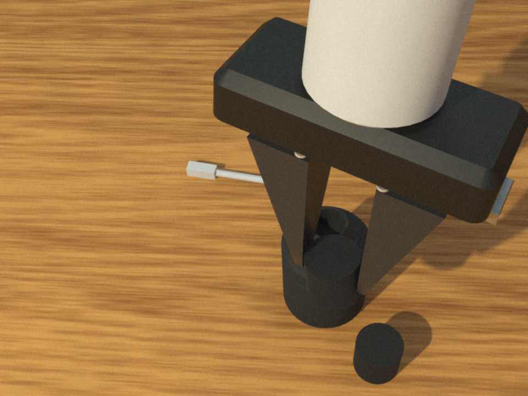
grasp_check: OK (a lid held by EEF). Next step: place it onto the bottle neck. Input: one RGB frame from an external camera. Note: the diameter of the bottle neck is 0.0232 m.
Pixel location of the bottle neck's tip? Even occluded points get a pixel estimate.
(327, 223)
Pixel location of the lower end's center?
(334, 288)
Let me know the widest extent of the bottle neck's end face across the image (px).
41
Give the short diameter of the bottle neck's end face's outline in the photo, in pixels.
34
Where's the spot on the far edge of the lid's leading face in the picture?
(335, 266)
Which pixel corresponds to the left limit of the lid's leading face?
(307, 287)
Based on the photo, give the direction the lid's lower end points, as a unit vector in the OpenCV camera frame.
[0.11, 0.68, 0.72]
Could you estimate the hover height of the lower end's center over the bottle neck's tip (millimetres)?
9.9
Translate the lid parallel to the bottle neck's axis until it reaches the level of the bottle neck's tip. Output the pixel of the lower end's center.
(333, 297)
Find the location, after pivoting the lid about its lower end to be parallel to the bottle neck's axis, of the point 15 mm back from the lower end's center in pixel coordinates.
(335, 272)
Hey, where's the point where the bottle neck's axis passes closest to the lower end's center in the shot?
(328, 212)
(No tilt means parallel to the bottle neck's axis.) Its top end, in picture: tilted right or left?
left
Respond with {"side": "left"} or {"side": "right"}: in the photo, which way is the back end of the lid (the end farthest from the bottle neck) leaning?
{"side": "left"}
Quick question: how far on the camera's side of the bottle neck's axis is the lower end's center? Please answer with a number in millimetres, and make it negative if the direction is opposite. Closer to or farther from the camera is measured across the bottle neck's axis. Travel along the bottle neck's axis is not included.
44.6
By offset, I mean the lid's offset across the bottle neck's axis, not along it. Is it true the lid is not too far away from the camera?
Yes
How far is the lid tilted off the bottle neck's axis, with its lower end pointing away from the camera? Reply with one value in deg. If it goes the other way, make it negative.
-7
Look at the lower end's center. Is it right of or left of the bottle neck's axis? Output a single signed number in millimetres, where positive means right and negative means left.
5.4
